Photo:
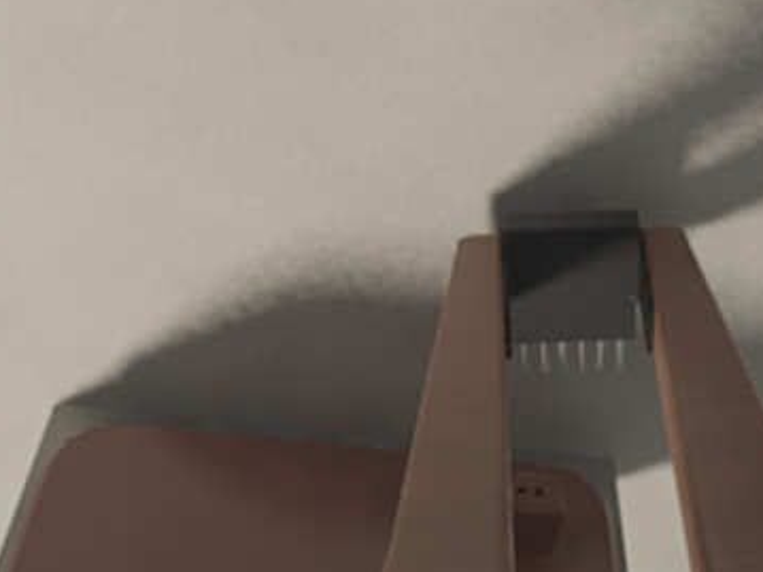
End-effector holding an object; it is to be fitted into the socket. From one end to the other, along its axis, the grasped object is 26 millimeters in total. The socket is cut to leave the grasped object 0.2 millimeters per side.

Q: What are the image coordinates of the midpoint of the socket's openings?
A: (493, 487)
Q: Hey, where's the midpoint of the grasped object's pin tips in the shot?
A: (572, 369)
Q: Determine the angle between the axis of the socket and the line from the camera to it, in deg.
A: 39°
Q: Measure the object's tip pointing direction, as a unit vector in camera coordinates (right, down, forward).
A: [0.03, 0.79, 0.61]
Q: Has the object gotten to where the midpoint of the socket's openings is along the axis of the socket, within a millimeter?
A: No
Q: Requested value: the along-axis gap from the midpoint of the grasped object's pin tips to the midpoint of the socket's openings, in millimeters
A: 12.7 mm
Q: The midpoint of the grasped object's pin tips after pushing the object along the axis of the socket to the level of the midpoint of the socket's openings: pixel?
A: (553, 430)
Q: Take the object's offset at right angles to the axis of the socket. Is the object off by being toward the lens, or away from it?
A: Away from the lens, 12.8 mm.
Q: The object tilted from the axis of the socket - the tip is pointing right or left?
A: Right
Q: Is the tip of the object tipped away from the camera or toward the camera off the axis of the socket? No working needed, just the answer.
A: Away
